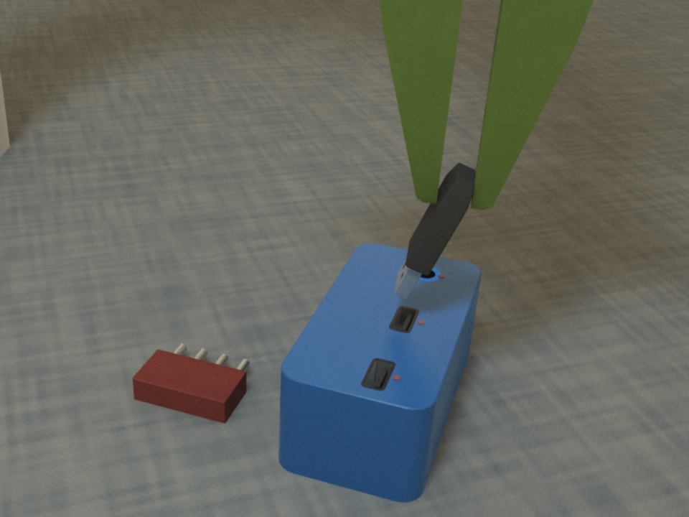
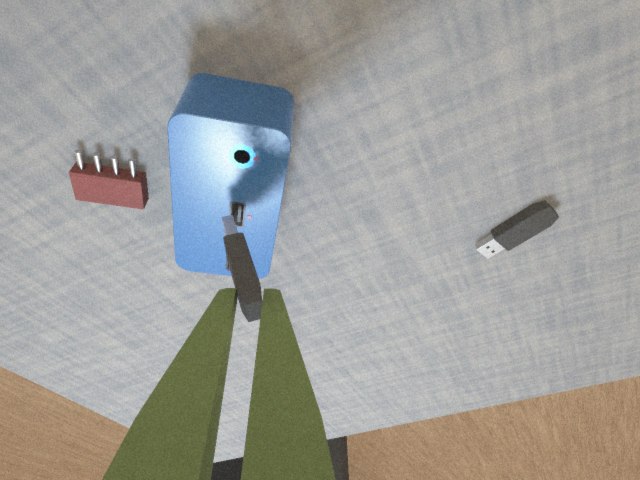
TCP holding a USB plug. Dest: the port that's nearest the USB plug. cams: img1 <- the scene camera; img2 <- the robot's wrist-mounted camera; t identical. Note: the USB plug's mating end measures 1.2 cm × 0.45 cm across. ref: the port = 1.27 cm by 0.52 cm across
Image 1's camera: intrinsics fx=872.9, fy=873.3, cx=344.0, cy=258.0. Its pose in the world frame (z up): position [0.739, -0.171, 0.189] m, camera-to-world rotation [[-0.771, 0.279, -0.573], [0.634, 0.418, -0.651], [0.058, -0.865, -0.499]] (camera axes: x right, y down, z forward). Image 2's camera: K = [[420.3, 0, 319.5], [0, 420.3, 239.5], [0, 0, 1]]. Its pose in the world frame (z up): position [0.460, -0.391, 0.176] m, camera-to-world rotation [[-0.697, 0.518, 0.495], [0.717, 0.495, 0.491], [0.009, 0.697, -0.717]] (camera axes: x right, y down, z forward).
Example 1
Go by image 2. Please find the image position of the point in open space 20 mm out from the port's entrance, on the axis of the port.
[230, 247]
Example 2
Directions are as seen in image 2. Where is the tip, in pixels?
[228, 225]
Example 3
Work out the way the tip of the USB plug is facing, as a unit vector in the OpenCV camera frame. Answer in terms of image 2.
[-0.34, -0.70, 0.62]
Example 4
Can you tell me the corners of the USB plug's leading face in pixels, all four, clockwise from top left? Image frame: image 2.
[221, 216], [232, 214], [235, 234], [224, 236]
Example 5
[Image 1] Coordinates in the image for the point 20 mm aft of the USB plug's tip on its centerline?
[429, 238]
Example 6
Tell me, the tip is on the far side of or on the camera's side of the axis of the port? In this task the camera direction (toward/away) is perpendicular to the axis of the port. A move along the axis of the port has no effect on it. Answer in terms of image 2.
Camera's side
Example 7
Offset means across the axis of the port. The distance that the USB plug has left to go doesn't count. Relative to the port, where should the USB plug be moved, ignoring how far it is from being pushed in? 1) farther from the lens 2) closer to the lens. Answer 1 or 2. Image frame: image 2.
1
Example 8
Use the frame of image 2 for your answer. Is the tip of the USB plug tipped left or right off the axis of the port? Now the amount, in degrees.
20 deg left
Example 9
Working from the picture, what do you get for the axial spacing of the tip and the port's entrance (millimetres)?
10
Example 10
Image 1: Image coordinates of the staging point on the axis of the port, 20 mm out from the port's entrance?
[410, 265]
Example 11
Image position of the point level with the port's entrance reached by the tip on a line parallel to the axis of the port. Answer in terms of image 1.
[399, 313]
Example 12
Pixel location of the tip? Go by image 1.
[402, 286]
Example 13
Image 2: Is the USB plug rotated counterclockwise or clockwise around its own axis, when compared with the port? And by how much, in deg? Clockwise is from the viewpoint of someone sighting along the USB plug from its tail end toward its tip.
9 deg counterclockwise
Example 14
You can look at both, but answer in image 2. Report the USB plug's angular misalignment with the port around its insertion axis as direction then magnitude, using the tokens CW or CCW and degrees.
CCW 9
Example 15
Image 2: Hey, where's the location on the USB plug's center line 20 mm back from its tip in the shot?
[239, 260]
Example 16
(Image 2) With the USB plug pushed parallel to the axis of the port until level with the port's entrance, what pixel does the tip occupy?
[232, 209]
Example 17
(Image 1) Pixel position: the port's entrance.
[404, 319]
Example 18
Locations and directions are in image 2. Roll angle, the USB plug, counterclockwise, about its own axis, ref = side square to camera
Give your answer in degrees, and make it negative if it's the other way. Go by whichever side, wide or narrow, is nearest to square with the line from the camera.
-5
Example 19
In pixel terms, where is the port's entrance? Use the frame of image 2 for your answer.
[237, 214]
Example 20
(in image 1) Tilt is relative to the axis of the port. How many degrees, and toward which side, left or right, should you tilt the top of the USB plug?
20 degrees, left
